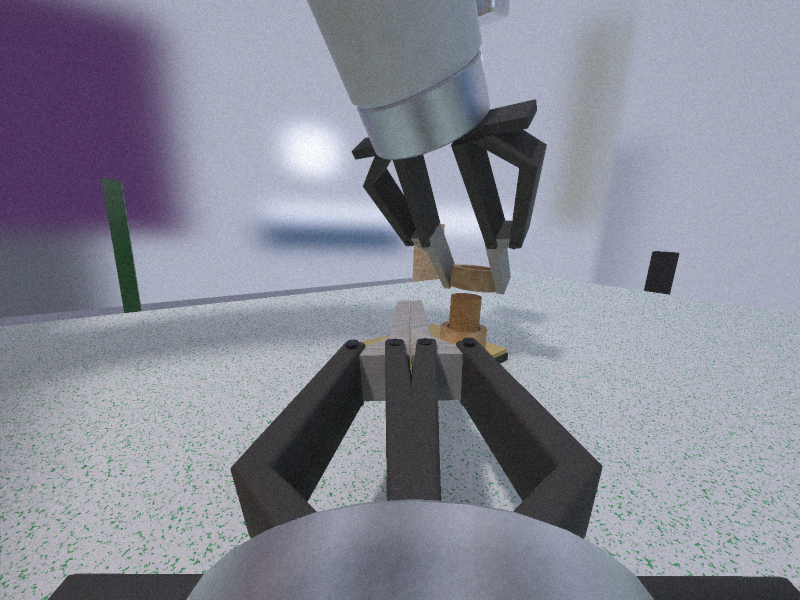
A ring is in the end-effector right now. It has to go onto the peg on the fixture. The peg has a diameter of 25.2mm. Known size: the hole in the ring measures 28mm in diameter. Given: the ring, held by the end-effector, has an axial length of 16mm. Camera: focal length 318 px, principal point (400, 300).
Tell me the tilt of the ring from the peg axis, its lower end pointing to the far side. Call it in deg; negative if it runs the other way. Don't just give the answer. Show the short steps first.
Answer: If it were straight, the ring would be seen about 80° from end-on
It's seen about 81° from end-on
Its top leans 81 - 80 = 1° to the far side, so its lower end points to the near side
=> -1
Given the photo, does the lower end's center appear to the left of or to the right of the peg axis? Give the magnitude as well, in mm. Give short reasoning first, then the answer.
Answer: Lower end at (474, 287), peg at (466, 296)
Gap along the axis ≈ 8.1 mm
Pushed straight on, it lands at (473, 297)
Its miss has a component of 7.2 px right
Scale that way ≈ 1.24 px/mm
Offset = 7.2 / 1.24 = 5.8 mm
=> Right, 5.8 mm
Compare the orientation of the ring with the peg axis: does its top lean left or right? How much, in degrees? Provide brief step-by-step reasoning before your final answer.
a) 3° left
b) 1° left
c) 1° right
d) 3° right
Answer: Lower end at (474, 287)
10 mm back along its center line: (476, 275)
If it were straight, that would be at (475, 275)
The difference has a component of 0.6 px right
At about 1.28 px/mm, that's 0.6 / 1.28 = 0.5 mm
Its top leans asin(0.5 / 10) = 3° that way, so its lower end points left
=> d
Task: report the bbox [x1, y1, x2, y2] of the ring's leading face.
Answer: [450, 283, 498, 292]
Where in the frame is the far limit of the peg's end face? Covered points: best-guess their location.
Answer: (466, 293)
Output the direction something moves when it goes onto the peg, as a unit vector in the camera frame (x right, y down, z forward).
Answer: [-0.04, 0.97, 0.23]
